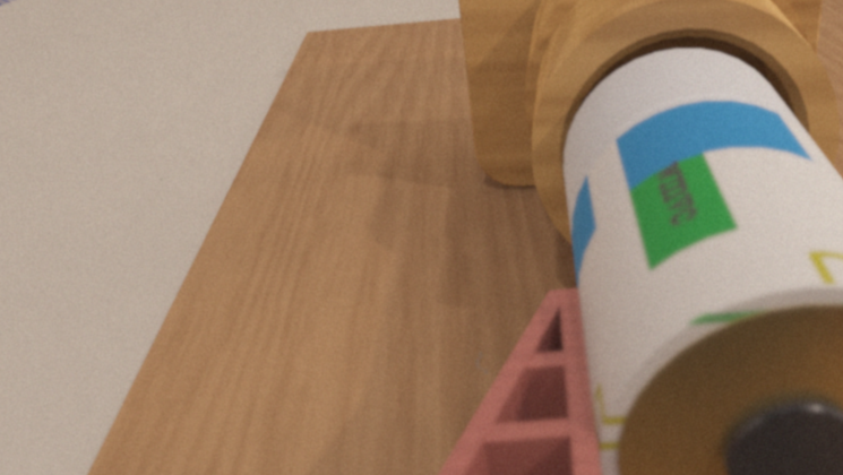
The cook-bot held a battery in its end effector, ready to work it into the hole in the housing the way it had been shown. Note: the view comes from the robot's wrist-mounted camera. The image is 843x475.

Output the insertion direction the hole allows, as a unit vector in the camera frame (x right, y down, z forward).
[0.03, -0.54, 0.84]

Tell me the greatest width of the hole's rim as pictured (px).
233 px

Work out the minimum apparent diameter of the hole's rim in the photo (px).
209 px

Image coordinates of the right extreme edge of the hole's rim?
[797, 118]

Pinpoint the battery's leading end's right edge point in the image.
[787, 123]

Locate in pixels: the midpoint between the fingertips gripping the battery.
[726, 304]

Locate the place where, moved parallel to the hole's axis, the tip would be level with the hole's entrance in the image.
[674, 153]

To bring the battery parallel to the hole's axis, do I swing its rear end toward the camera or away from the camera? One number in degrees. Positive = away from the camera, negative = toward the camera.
-2

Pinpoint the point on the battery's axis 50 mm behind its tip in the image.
[759, 370]

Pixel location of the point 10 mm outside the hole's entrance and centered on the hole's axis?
[691, 181]

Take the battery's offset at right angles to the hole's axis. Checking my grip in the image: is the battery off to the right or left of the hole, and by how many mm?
Left, 1.2 mm

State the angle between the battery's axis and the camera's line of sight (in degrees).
26 deg

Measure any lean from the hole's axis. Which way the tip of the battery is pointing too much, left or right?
It points too much to the left.

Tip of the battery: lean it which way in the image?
Right

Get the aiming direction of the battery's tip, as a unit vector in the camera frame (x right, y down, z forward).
[-0.02, -0.54, 0.84]

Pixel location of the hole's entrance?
[683, 153]

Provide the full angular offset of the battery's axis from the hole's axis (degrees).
3 deg
